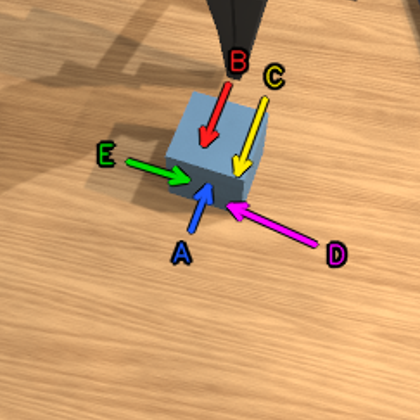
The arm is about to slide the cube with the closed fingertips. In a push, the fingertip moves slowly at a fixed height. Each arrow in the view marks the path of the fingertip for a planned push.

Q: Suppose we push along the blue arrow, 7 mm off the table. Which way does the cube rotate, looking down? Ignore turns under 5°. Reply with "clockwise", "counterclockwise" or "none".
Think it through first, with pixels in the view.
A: The push goes from (191, 230) to (208, 186).
In the view, it goes mostly up.
The center of mass is at (217, 154). Projected to the push's height, it's at (217, 166).
The push's line passes through the center of mass.
Pushing up, through the center of mass, slides it with almost no turn.
Answer: none
